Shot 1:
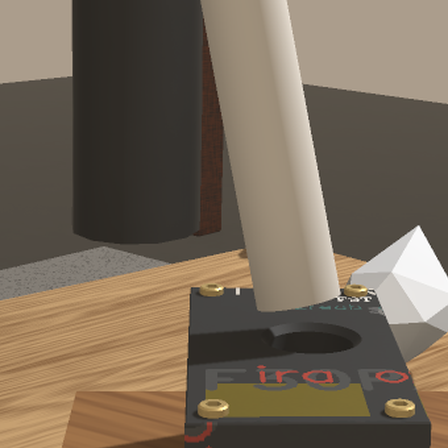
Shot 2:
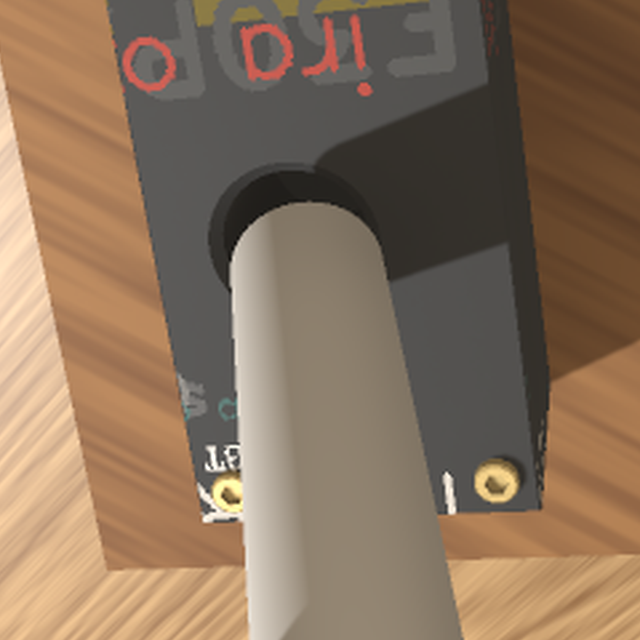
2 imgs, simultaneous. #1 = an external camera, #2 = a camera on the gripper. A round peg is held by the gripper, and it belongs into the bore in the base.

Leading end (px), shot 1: [298, 301]
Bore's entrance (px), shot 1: [311, 337]
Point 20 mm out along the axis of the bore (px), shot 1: [313, 253]
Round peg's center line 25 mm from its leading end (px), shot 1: [279, 194]
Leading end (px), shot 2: [306, 269]
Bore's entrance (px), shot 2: [294, 244]
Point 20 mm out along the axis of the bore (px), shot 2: [267, 306]
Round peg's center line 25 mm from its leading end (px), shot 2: [320, 376]
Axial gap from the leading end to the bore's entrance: 8.6 mm
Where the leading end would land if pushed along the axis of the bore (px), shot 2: [317, 244]
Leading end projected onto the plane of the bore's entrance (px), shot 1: [297, 337]
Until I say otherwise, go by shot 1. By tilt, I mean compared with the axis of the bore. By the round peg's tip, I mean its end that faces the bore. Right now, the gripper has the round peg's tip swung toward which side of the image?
Right
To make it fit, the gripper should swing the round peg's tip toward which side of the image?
Left
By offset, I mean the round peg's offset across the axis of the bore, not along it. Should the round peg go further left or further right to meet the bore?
right
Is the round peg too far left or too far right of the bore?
left
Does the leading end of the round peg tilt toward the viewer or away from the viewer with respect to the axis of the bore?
Toward
